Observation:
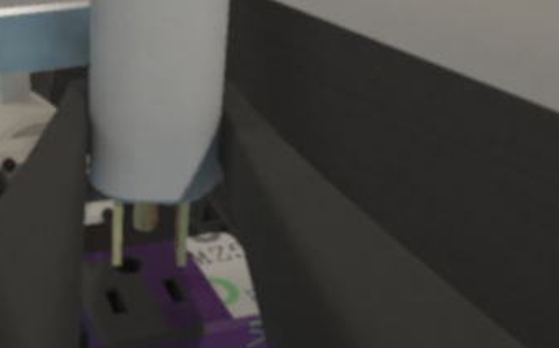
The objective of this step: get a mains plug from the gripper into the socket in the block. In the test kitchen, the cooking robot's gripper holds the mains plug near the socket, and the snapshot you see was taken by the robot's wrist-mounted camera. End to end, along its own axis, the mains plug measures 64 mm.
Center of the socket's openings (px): [137, 280]
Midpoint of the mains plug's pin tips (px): [146, 242]
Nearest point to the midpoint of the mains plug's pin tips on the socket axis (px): [138, 236]
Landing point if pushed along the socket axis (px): [145, 287]
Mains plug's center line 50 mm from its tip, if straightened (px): [154, 10]
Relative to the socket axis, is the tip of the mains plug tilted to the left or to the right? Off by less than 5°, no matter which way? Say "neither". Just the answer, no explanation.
neither
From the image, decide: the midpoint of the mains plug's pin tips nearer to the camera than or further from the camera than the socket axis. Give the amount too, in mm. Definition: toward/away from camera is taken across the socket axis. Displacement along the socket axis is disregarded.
Nearer, 2 mm
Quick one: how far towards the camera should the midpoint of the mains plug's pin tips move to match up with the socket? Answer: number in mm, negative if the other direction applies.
-2
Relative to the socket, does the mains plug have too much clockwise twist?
Yes.
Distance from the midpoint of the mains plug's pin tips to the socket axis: 3 mm
